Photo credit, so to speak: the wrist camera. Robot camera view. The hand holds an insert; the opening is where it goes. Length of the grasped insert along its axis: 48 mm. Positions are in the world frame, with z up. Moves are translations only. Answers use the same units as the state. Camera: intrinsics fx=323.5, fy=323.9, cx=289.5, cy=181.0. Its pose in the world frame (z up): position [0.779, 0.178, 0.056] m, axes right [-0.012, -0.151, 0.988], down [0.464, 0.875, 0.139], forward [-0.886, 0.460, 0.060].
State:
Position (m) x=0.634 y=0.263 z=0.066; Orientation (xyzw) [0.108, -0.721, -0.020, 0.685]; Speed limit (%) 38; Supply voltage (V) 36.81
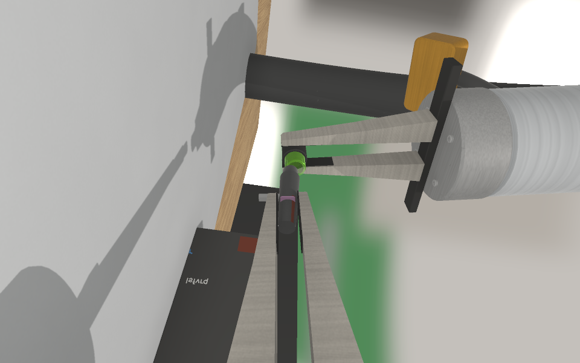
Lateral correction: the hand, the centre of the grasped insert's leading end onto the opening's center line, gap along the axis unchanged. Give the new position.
x=0.633 y=0.268 z=0.070
